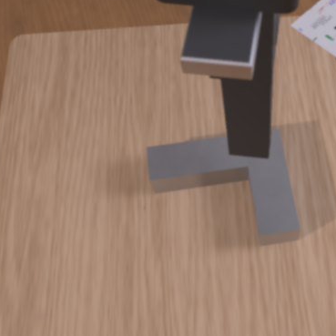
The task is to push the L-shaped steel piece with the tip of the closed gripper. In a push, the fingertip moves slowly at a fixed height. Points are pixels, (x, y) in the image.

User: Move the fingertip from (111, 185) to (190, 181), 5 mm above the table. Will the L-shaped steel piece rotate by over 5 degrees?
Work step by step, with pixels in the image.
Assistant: In the image, it goes mostly right.
The center of mass is at (236, 175).
The push's line passes through the center of mass.
Pushing right, through the center of mass, slides it with almost no turn.
Answer: No.
